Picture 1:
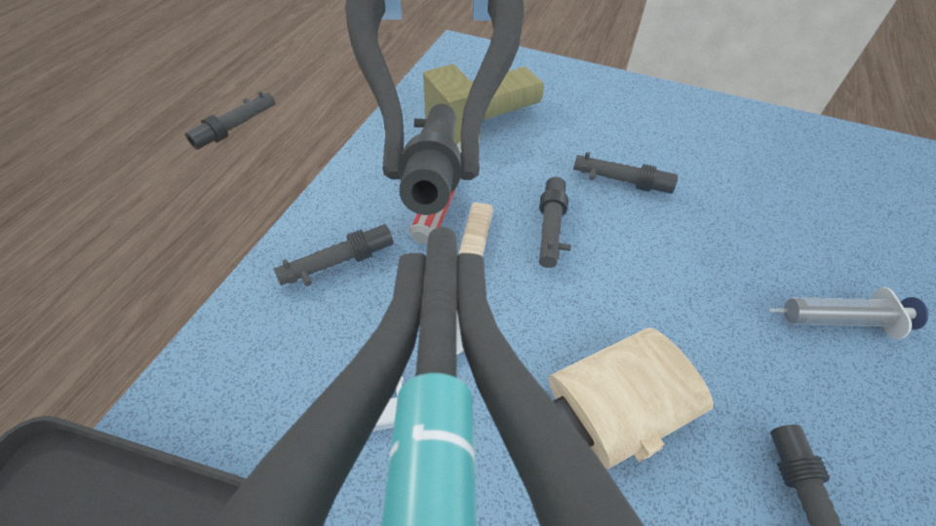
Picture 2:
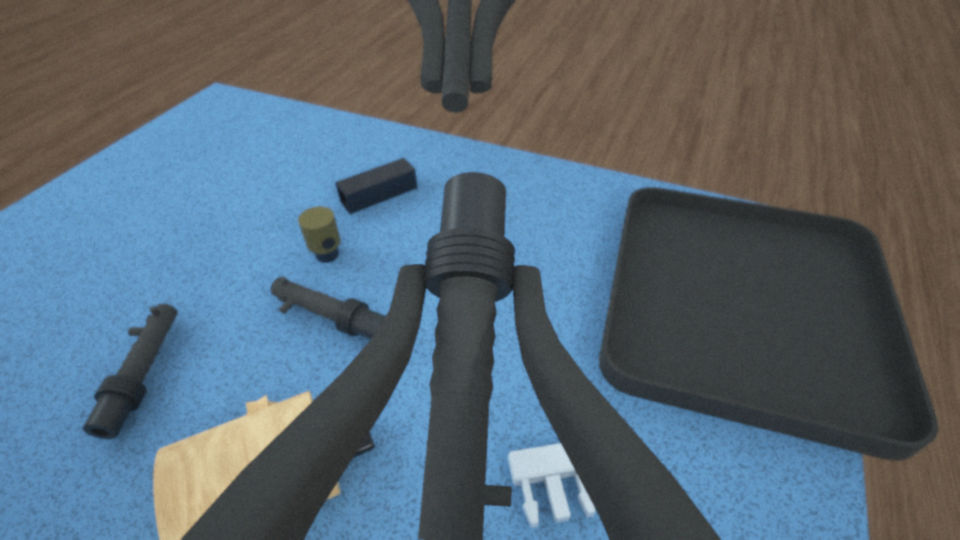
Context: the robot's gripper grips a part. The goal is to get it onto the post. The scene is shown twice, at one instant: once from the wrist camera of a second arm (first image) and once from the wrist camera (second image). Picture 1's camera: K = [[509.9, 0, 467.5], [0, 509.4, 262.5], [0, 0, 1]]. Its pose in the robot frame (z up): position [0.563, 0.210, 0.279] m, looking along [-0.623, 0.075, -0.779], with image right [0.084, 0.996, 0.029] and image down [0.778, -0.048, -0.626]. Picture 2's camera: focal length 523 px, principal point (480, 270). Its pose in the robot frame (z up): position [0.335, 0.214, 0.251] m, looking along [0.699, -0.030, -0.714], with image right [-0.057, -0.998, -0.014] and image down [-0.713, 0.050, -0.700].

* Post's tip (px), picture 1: (442, 239)
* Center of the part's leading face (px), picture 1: (424, 192)
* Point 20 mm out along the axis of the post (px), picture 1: (444, 204)
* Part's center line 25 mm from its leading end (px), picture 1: (431, 163)
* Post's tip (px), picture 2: (455, 102)
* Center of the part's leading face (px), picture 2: (475, 189)
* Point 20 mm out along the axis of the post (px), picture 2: (452, 158)
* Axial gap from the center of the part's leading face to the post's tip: 29.6 mm
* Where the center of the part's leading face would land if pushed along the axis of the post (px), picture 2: (477, 105)
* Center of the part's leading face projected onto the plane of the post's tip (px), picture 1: (418, 242)
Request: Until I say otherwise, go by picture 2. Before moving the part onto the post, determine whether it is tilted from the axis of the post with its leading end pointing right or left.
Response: Right
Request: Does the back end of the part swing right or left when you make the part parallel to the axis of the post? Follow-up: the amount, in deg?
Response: Right, 2 degrees
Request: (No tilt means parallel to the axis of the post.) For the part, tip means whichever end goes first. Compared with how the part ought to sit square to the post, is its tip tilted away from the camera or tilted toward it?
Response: Toward it
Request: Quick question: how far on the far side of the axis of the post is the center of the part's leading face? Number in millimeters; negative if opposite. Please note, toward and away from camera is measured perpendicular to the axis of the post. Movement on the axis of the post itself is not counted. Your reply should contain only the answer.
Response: 0.6
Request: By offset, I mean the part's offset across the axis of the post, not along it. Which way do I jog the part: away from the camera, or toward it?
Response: toward
